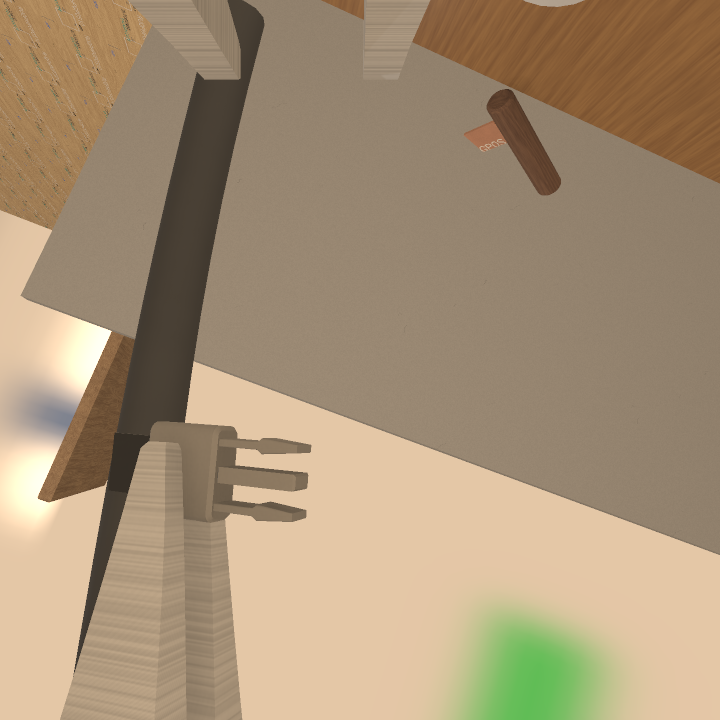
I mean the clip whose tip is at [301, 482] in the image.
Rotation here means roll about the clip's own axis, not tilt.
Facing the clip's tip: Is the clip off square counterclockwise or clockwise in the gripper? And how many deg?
counterclockwise, 4.6°

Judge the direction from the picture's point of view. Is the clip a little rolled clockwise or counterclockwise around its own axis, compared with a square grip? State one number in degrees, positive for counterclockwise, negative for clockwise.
4.6

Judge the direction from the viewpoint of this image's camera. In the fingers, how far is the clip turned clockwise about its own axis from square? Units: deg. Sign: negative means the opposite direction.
-4.6
